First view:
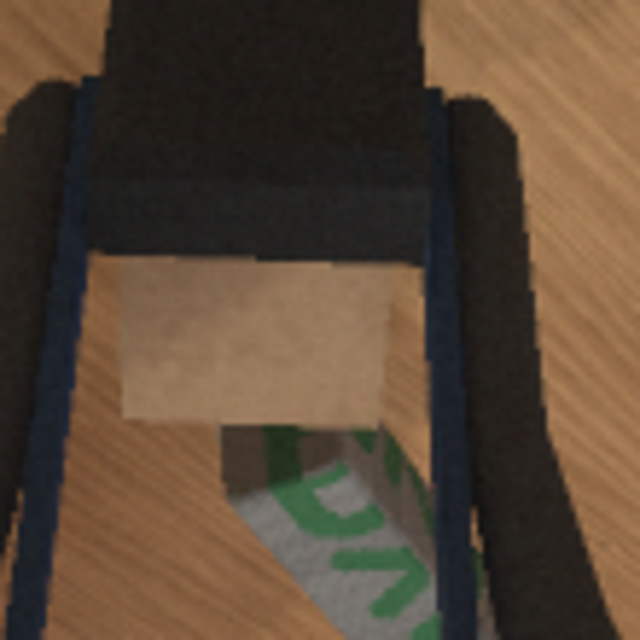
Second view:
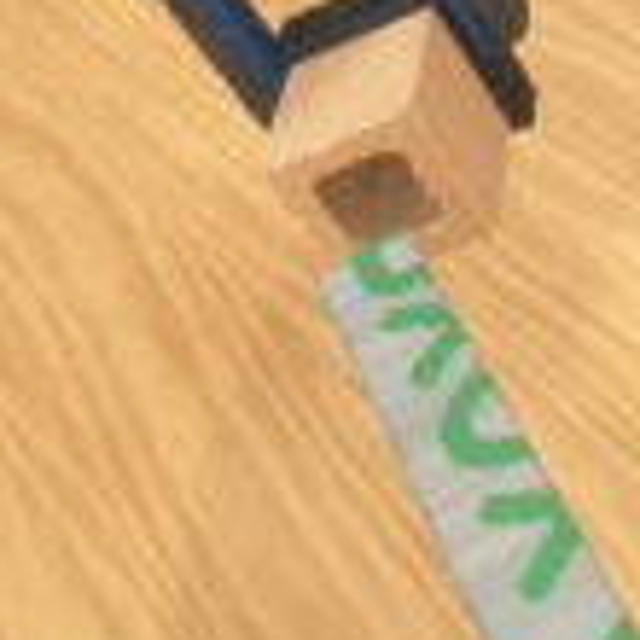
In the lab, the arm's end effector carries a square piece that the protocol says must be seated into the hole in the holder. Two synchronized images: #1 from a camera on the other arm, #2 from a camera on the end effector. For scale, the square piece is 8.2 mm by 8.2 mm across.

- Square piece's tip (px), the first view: (275, 419)
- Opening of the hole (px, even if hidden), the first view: (254, 307)
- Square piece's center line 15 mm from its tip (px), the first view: (361, 527)
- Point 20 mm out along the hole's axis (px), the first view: (247, 504)
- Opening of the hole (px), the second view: (378, 203)
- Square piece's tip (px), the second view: (377, 285)
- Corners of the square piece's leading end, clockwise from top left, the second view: (309, 275), (402, 221), (442, 295), (352, 348)
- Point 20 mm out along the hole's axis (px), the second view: (340, 370)
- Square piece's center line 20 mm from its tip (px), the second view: (456, 436)
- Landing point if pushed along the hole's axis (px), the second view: (395, 197)
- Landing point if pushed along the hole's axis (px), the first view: (281, 306)
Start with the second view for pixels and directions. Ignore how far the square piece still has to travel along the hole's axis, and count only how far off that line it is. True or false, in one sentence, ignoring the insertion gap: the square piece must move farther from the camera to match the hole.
True, it must move farther from the camera.
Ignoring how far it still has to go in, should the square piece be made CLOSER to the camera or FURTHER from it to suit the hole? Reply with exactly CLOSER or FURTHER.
FURTHER
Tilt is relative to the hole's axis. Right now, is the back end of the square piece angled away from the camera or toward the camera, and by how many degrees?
Toward the camera, 12 degrees
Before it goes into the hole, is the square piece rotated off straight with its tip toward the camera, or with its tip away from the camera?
It's rotated with its tip away from the camera.
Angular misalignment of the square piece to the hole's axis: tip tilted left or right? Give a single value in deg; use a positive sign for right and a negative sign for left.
-22
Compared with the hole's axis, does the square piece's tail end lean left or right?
Right
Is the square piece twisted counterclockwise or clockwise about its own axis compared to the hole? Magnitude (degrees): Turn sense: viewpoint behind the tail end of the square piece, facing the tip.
7° clockwise
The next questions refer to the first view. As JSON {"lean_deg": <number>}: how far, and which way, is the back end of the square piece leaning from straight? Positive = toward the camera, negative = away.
{"lean_deg": -6}
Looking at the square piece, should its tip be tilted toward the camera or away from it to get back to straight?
away
